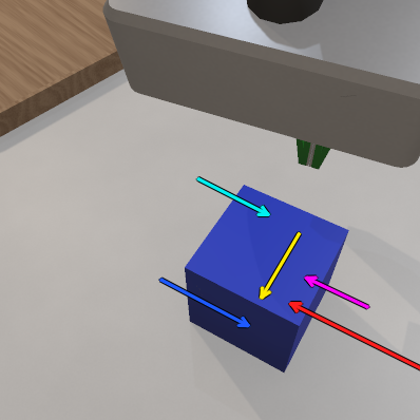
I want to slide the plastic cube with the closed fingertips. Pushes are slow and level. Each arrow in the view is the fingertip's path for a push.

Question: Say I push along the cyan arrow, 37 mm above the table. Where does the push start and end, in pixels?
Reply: From (198, 179) to (267, 214)

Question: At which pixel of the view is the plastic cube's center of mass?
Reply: (264, 278)

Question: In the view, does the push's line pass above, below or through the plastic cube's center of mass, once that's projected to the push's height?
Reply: Above it

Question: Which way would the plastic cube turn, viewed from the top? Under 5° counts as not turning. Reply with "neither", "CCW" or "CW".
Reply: CW
